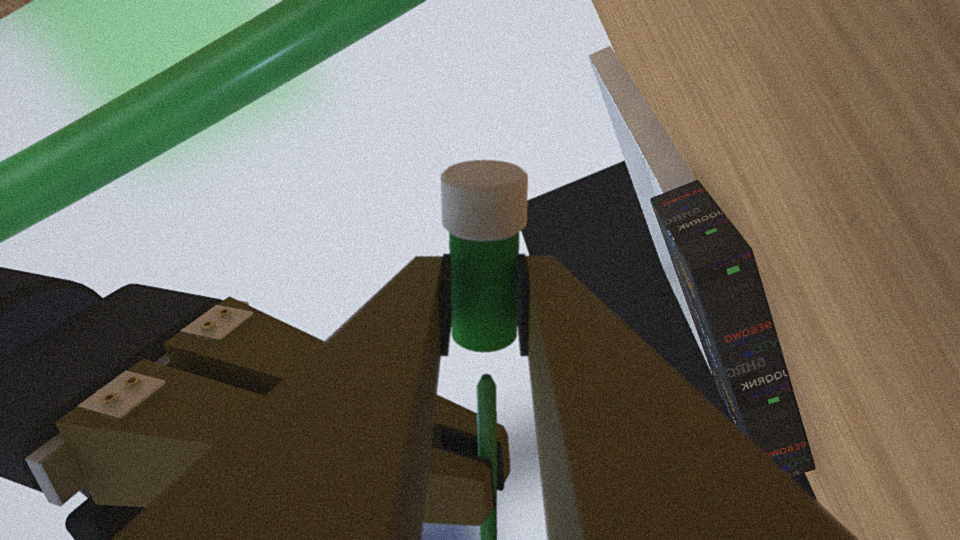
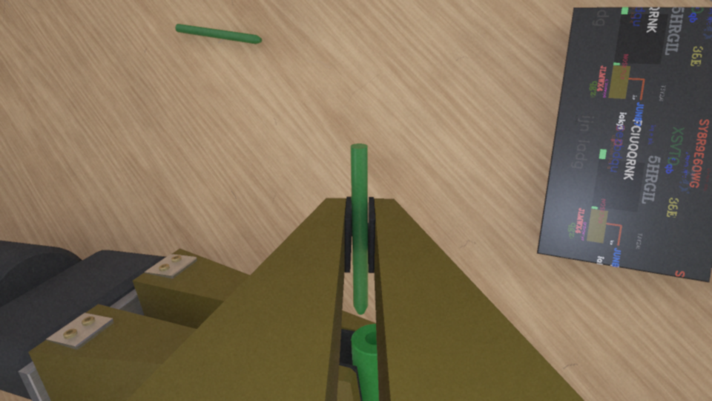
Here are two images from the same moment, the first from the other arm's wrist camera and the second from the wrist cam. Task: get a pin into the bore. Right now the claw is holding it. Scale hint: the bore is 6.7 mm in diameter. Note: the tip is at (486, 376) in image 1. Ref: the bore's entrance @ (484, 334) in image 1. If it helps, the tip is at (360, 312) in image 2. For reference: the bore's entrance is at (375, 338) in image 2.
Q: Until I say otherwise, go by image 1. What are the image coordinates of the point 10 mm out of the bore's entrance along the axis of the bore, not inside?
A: (484, 368)

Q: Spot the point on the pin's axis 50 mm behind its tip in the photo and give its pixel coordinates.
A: (488, 520)

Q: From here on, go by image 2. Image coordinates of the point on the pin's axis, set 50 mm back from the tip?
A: (359, 170)

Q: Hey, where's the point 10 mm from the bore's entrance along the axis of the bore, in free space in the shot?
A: (374, 313)

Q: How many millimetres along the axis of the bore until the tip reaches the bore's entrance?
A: 8.8 mm

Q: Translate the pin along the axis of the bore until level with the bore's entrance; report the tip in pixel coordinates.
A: (361, 333)

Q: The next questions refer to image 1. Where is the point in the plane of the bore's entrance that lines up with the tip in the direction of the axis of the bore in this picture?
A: (486, 346)

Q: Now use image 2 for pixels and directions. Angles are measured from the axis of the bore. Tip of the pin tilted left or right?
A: Left

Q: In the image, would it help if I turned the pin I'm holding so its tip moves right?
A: Yes

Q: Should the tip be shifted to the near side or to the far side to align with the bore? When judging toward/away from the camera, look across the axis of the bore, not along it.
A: near side

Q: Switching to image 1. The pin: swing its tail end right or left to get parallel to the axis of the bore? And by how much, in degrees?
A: left, 1°
